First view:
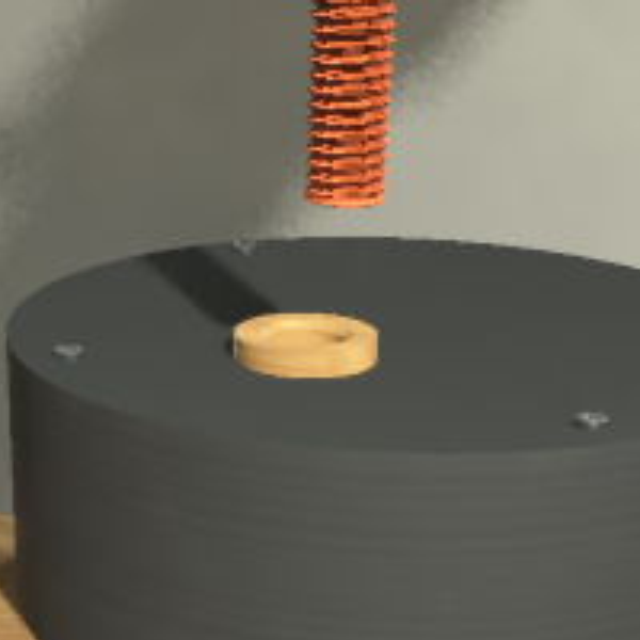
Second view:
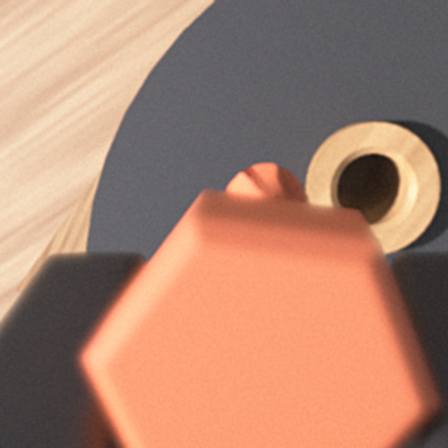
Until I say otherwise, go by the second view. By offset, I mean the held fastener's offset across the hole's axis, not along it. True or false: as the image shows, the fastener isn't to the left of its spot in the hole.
False
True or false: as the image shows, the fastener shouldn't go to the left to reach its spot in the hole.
True
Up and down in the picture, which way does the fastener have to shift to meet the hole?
Down
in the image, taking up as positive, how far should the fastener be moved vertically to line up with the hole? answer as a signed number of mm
-1.2 mm
